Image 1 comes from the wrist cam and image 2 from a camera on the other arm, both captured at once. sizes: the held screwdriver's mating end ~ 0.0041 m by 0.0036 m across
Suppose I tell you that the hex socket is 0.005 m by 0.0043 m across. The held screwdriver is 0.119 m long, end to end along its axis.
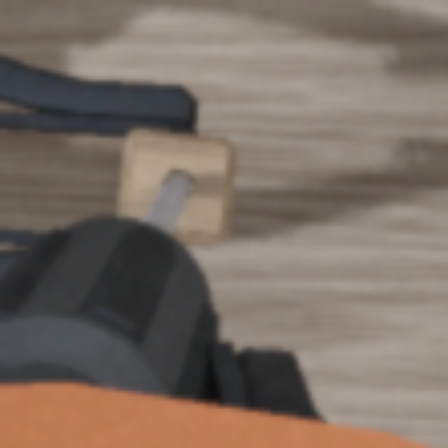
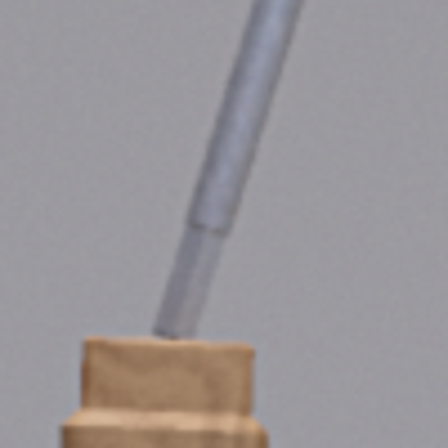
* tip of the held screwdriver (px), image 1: [178, 185]
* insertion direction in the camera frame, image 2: [-0.04, 1.00, -0.01]
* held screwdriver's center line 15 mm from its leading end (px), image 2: [224, 171]
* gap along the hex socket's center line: 0.7 mm
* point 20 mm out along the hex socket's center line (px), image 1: [183, 174]
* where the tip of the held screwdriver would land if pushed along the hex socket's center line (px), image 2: [171, 348]
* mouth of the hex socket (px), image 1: [178, 184]

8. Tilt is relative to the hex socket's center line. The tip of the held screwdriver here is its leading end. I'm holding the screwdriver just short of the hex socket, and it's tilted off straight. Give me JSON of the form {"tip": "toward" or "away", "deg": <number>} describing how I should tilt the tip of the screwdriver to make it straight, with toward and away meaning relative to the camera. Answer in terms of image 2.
{"tip": "toward", "deg": 6}

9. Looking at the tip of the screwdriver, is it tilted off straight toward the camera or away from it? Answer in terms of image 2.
Away
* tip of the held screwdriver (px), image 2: [171, 340]
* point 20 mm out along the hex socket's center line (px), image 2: [178, 115]
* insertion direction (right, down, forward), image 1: [-0.02, -0.03, 1.00]
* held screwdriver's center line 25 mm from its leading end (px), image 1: [161, 219]
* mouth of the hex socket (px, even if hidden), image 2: [168, 347]
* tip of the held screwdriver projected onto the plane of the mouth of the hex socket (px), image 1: [178, 186]
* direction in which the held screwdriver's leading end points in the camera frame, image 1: [0.11, -0.28, 0.95]

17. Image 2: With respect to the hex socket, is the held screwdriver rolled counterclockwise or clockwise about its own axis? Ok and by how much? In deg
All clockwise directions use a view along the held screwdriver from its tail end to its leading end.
Can't tell exactly from this view: probably between 10° clockwise and 26° counterclockwise. A closer look or another angle would help.
